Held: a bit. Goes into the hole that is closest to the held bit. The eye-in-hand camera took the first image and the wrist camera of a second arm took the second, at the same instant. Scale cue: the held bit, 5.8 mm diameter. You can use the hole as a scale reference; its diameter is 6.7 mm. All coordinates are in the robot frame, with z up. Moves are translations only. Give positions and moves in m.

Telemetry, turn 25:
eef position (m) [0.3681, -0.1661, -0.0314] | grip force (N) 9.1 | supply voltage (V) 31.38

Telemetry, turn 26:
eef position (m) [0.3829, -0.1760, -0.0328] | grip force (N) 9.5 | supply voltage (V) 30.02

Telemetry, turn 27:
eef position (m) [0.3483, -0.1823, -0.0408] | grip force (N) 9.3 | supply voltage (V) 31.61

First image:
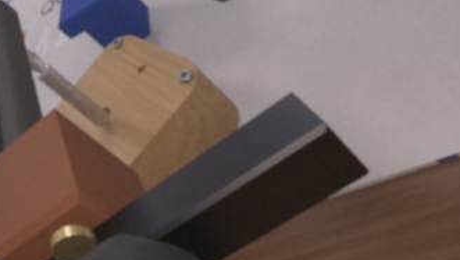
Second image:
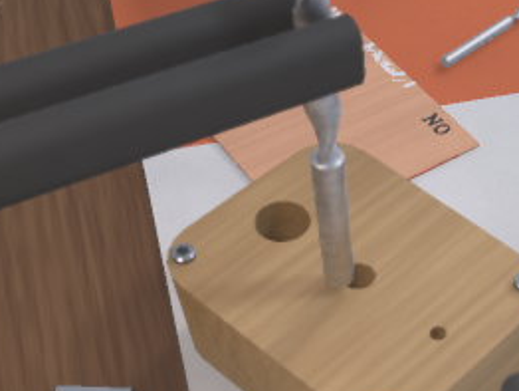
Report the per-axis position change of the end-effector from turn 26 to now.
[-0.0346, -0.0063, -0.0080]
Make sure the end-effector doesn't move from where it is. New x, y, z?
[0.3483, -0.1823, -0.0408]
